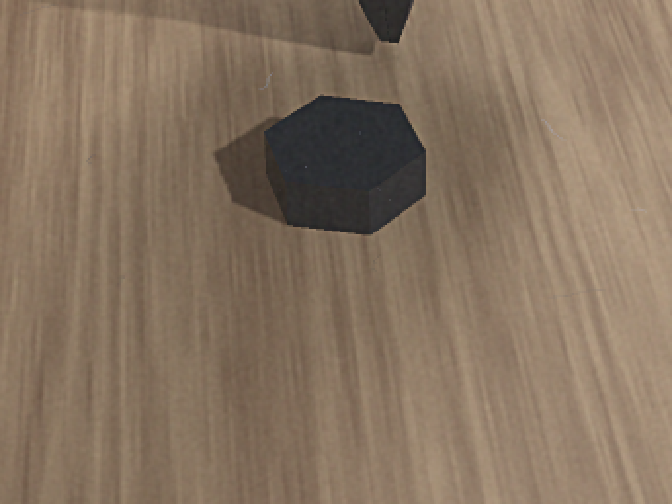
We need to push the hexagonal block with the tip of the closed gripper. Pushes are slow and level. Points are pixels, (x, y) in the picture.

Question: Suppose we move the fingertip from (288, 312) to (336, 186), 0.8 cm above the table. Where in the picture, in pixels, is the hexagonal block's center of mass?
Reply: (345, 163)

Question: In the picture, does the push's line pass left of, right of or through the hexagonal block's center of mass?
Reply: Through it

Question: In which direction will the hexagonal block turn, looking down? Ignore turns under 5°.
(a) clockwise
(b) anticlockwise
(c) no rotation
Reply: c
